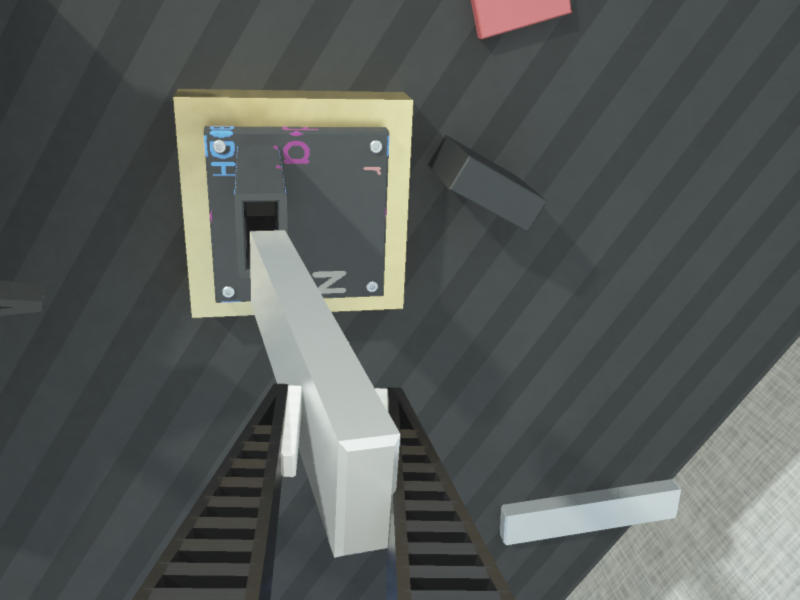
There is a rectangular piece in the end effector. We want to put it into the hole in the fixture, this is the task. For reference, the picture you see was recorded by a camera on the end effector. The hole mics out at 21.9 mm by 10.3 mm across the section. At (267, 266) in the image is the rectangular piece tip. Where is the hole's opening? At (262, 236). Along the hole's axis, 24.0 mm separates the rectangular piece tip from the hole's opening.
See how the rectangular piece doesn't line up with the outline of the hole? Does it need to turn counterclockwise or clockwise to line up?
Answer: counterclockwise

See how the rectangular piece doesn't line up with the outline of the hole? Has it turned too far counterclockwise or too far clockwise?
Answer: clockwise

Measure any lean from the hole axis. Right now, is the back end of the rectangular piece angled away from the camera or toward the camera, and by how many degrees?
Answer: Toward the camera, 2 degrees

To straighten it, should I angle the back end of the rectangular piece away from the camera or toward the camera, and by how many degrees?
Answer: Away from the camera, 2 degrees

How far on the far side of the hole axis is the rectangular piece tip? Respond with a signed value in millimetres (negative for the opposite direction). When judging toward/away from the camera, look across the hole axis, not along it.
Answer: 0.0

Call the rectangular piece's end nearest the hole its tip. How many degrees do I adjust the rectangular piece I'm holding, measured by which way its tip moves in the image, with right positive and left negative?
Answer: 7°

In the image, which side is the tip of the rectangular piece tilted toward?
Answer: Left
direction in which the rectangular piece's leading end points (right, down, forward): [-0.31, -0.37, 0.88]
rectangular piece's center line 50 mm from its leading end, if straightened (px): (272, 353)
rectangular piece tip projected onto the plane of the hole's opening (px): (265, 236)
